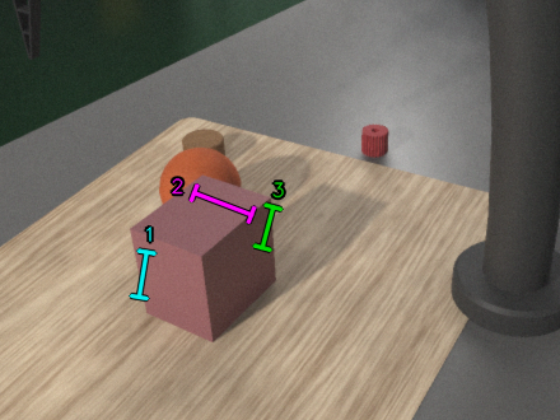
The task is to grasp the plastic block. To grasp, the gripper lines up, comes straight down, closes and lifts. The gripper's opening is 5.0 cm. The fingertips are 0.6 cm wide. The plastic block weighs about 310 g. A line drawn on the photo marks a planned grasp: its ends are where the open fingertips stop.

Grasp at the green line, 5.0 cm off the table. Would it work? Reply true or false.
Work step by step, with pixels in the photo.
Open fingertips: (262, 247) and (273, 207)
Way in: clear.
The fingers overlap it by 2.4 cm from their tips.
They meet a corner or a slope.
That's too steep for friction to hold.
Answer: false
